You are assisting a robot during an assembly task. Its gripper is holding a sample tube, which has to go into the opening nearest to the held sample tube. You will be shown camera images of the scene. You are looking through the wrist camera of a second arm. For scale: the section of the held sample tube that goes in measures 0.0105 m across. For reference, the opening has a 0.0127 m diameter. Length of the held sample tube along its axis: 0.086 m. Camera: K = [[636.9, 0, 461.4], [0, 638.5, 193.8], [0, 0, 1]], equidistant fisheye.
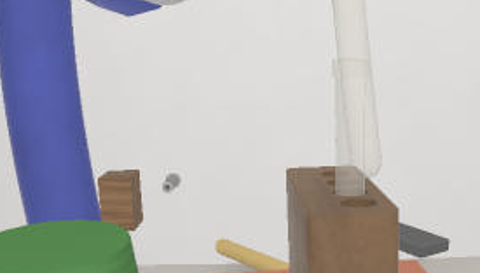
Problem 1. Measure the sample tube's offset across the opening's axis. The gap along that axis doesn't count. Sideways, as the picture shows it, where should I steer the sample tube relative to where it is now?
Further left
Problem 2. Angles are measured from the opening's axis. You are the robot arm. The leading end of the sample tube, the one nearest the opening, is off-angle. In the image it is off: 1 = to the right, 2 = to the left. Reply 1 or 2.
1
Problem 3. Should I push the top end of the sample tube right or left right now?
Right
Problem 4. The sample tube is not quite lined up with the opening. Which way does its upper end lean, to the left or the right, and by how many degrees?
To the left, 7°
